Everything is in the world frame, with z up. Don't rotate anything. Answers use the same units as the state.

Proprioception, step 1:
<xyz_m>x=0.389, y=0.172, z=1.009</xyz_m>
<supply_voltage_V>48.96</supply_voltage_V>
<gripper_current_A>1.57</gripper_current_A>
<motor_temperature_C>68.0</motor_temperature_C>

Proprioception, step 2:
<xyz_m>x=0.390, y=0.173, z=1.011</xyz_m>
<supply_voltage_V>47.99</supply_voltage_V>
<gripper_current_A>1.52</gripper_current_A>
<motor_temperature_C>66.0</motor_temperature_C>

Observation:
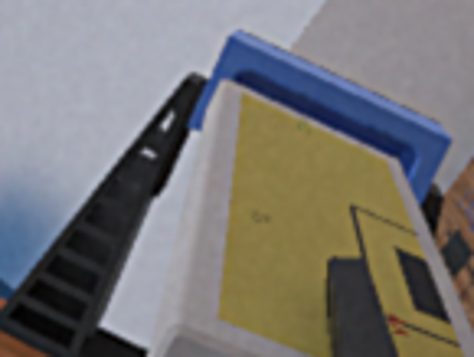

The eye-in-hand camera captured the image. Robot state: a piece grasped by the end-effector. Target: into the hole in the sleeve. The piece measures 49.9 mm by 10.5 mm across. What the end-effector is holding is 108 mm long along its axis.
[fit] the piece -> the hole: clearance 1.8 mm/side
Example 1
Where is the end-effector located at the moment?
x=0.390, y=0.173, z=1.011
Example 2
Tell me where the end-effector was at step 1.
x=0.389, y=0.172, z=1.009
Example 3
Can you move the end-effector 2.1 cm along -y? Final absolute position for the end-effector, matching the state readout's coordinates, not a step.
x=0.390, y=0.152, z=1.011
